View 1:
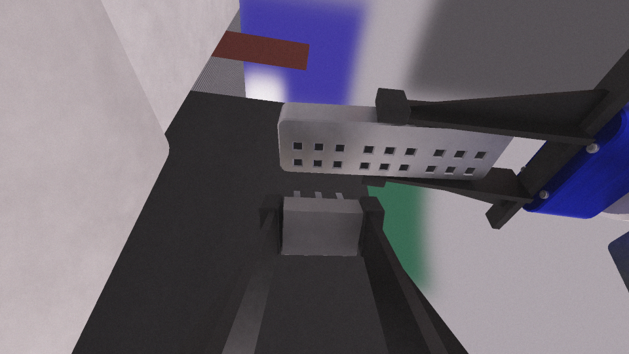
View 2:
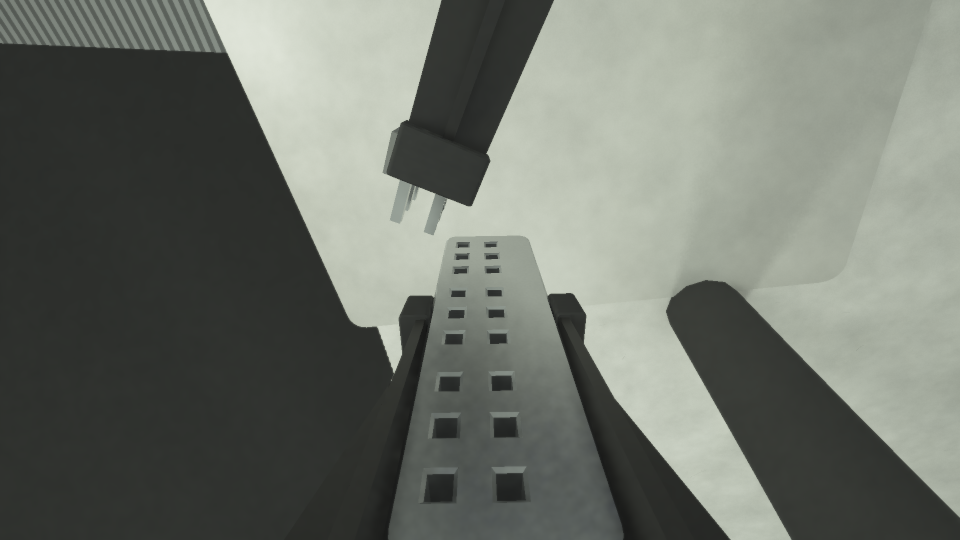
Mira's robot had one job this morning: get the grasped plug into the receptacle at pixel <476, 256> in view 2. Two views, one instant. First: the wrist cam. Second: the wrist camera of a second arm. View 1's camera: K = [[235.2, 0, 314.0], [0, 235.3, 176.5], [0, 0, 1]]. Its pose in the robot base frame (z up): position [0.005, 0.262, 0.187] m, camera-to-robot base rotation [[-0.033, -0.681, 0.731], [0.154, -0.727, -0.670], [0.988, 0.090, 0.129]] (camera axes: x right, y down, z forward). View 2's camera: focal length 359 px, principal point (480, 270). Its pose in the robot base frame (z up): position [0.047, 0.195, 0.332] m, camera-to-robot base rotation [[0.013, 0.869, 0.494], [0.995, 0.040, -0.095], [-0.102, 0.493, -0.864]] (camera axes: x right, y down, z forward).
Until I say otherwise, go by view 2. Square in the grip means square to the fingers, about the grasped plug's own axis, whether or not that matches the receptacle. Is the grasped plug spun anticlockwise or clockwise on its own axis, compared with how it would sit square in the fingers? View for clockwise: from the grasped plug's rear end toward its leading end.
Clockwise
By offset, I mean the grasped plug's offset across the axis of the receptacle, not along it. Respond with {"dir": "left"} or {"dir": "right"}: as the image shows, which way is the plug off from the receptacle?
{"dir": "left"}
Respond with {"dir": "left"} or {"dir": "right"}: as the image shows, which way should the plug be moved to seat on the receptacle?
{"dir": "right"}
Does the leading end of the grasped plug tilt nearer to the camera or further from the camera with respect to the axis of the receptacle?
Further
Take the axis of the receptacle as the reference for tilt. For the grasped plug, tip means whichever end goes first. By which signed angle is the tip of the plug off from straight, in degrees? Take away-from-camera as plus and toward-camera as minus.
+7°
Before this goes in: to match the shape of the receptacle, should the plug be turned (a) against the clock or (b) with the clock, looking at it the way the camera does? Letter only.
a
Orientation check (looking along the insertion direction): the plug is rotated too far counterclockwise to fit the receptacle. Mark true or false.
False
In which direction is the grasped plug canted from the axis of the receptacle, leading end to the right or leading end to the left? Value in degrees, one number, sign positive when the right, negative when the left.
-20
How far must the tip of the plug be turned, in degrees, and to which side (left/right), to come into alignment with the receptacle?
20 degrees, right
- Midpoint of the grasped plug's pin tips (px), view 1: (316, 203)
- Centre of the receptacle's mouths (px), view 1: (318, 156)
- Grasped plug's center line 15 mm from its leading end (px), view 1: (319, 217)
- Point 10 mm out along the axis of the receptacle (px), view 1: (318, 167)
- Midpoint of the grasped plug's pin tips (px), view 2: (419, 213)
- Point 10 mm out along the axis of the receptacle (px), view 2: (476, 232)
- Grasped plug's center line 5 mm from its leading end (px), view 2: (423, 201)
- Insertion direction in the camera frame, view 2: [0.02, 0.89, 0.45]
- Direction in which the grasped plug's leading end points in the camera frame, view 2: [-0.34, 0.80, 0.49]
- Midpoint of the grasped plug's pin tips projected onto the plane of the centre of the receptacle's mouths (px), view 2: (423, 257)
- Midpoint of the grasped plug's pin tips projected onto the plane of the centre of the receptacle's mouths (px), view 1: (317, 182)
